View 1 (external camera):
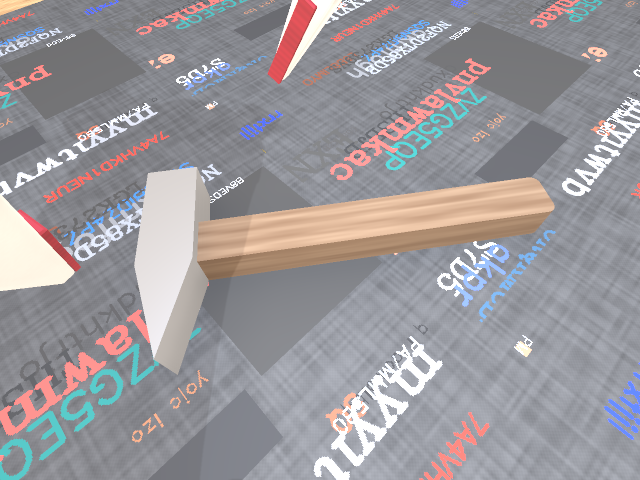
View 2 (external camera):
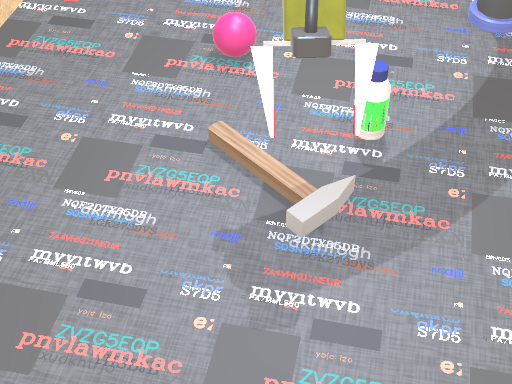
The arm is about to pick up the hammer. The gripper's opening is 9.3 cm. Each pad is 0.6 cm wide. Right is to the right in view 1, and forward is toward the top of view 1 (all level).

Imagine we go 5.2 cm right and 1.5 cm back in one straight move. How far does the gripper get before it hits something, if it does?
All the way
